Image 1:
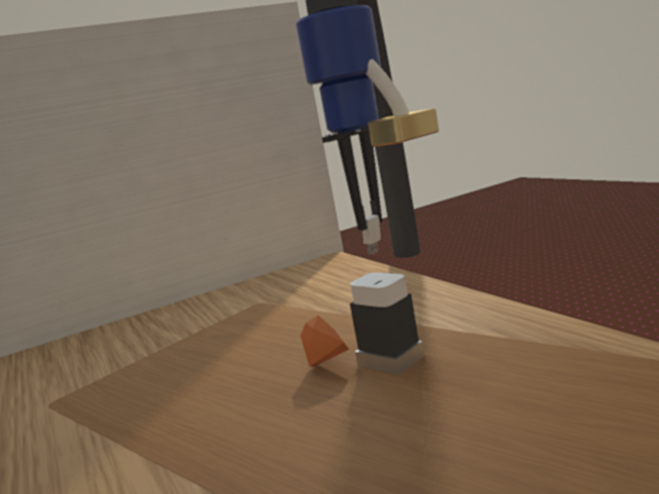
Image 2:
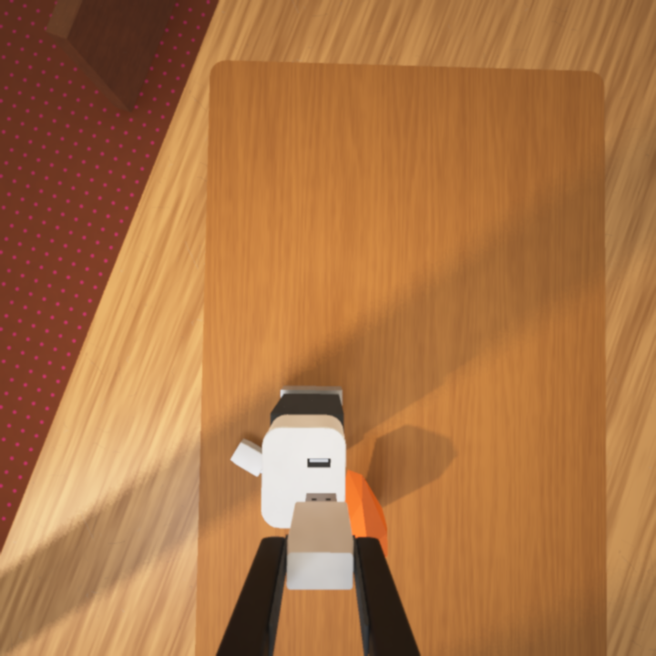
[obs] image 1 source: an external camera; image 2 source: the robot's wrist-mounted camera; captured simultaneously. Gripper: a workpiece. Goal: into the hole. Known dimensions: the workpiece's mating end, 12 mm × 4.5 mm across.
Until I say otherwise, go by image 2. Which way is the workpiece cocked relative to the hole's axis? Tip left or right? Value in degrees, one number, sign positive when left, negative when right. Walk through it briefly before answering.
Tip at (321, 498)
30 mm back along its center line: (320, 549)
If it were straight, that would be at (320, 560)
The difference has a component of 0.0 px right
At about 3.47 px/mm, that's 0.0 / 3.47 = 0.0 mm
Its tail end leans asin(0.0 / 30) = 0° that way
So: 0
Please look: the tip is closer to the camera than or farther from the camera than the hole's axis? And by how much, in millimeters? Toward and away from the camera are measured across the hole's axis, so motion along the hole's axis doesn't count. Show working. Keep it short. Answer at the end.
Image 2: tip at (321, 498), hole at (318, 462)
Image 1: tip at (373, 252), hole at (378, 282)
Let g be the gap along the axis, d the offset away from image 2's camera, and s the offset to the right in image 2
s ≈ 1.5 mm
In image 2 it looks 12.6 mm out along the axis: 0.42 g + 0.91 d - 0.01 s = 12.6
In image 1 it looks 32.3 mm out along the axis: 0.95 g + 0.2 d - 0.23 s = 32.3
Solving: g = 34.8 mm, d = -2.2 mm
So: closer, 2.2 mm
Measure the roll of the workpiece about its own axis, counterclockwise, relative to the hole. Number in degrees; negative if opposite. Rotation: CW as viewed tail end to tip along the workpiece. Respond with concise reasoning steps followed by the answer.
Across its tip, its midline runs from (305, 498) to (336, 498)
Matched to the hole, that would run from (305, 498) to (336, 498)
So it's rolled about 0°
So: 0
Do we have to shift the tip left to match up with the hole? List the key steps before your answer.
Tip at (321, 498), hole at (318, 462)
Gap along the axis ≈ 34.7 mm
Pushed straight in, it lands at (321, 459)
Its miss has a component of 2.8 px right
Scale that way ≈ 1.92 px/mm
Offset = 2.8 / 1.92 = 1.5 mm
So: yes
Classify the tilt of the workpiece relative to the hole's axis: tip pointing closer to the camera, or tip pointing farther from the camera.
farther
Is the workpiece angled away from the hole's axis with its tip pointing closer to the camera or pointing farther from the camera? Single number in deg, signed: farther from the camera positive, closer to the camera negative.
6
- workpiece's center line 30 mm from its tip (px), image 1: (370, 225)
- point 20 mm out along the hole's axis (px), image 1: (374, 264)
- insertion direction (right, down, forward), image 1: [0.18, 0.95, 0.23]
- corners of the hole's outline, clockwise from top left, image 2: (307, 458), (331, 458), (330, 467), (306, 467)
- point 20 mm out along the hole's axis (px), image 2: (318, 483)
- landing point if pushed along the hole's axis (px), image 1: (378, 283)
